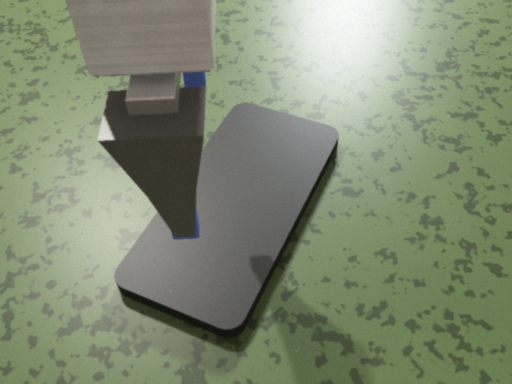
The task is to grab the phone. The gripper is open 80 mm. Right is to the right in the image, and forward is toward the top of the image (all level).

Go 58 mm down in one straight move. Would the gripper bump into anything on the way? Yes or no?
No
